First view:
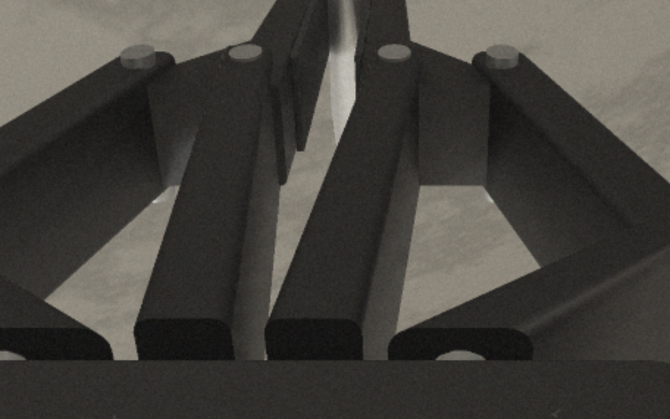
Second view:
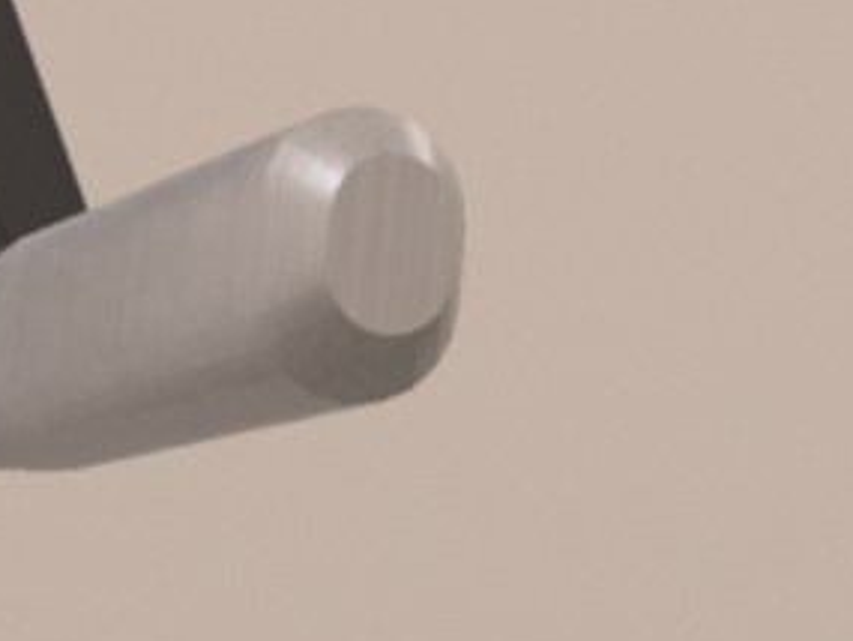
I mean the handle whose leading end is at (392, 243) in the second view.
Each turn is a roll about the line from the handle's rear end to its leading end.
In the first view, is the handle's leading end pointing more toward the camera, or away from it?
away
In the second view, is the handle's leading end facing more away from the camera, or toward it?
toward
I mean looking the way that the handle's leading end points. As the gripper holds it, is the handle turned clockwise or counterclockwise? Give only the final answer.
counterclockwise
